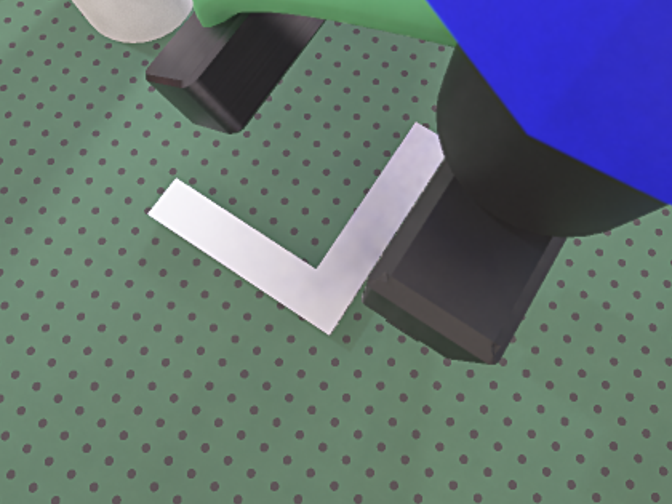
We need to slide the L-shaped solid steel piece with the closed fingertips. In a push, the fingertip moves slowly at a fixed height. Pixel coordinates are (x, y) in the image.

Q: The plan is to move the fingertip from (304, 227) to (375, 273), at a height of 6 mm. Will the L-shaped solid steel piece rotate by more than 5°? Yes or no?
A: No
